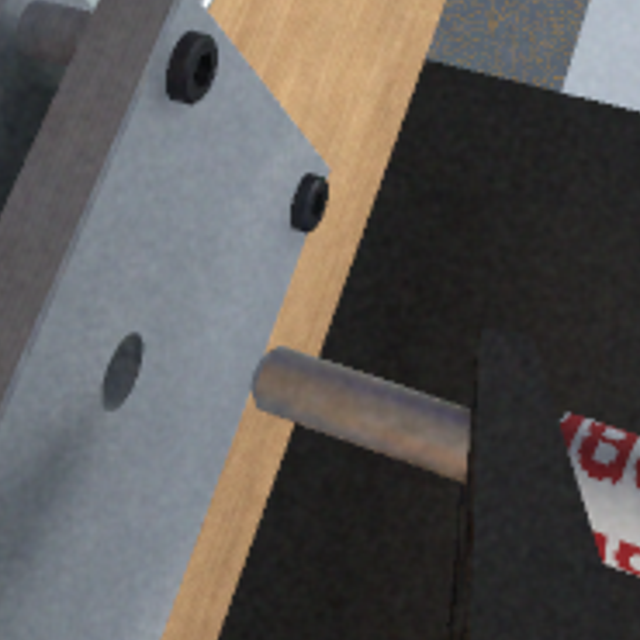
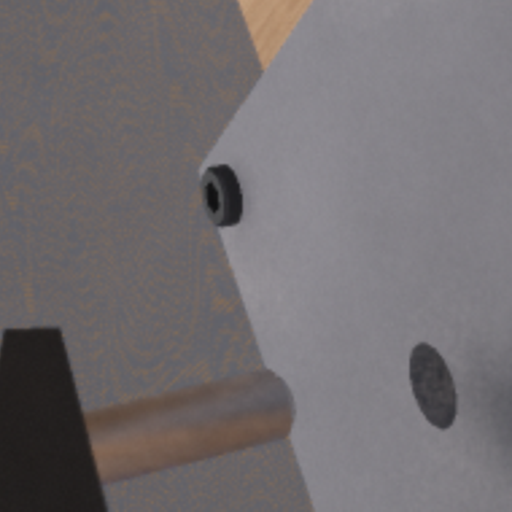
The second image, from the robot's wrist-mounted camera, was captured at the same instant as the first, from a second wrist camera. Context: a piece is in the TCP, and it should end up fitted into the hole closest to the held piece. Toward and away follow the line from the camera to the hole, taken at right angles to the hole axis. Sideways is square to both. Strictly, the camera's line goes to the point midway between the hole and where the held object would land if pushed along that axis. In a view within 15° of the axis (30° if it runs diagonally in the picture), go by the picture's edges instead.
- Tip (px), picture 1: [261, 374]
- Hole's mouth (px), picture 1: [122, 371]
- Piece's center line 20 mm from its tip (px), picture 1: [483, 451]
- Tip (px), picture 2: [283, 401]
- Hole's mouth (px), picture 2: [432, 385]
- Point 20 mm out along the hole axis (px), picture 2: [199, 437]
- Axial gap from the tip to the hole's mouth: 11.0 mm
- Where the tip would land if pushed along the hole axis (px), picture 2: [405, 374]
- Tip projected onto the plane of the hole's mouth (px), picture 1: [146, 338]
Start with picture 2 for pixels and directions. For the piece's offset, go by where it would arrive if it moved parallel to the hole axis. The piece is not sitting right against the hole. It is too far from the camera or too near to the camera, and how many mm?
Too far from the camera, by 3.6 mm.
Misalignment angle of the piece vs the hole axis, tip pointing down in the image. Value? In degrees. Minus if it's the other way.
-1
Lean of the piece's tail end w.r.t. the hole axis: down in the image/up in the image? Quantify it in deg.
1° down
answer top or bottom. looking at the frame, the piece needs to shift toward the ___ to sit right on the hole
bottom
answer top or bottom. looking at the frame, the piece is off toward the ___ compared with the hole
top
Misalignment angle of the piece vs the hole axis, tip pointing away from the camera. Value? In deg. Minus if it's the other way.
2
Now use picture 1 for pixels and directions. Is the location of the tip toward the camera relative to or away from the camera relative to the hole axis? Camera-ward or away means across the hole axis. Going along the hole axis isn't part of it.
Away
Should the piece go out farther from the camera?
No
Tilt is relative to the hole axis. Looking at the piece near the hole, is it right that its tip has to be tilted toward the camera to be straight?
Yes
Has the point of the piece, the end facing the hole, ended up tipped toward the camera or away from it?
Away from it
